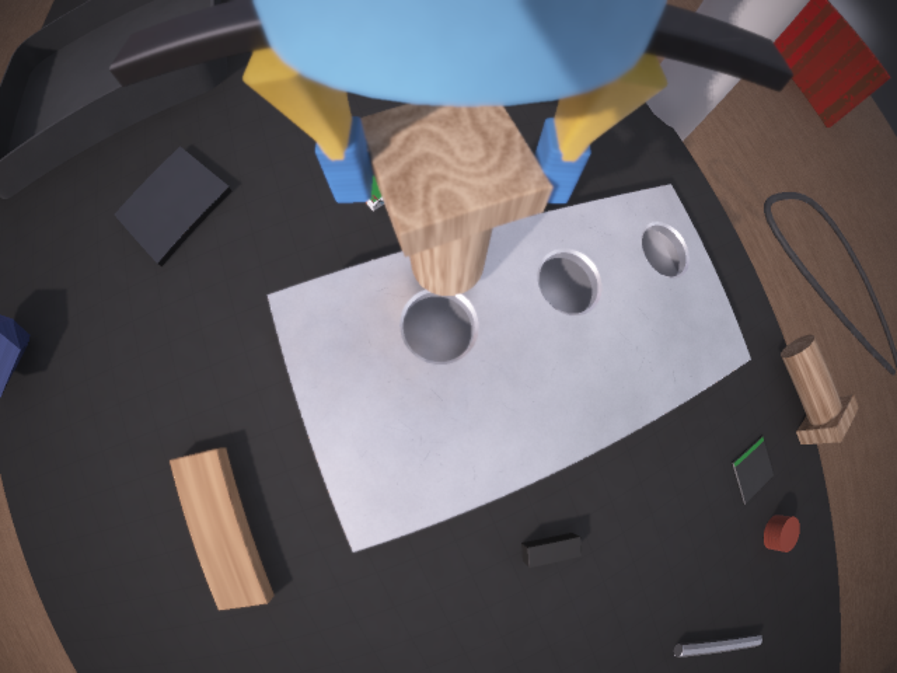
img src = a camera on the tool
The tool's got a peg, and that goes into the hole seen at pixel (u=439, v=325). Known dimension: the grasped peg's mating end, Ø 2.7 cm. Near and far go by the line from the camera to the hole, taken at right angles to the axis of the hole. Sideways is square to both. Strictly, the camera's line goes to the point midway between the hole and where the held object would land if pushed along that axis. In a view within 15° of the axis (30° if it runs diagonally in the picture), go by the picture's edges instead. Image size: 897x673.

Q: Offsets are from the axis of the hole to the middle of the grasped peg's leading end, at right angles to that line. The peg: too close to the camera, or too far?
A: Too far
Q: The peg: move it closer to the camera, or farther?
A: Closer
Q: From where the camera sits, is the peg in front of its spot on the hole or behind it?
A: behind
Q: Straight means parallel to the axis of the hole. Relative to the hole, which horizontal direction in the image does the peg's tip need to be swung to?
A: Left
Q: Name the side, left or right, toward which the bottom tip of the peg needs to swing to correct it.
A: left
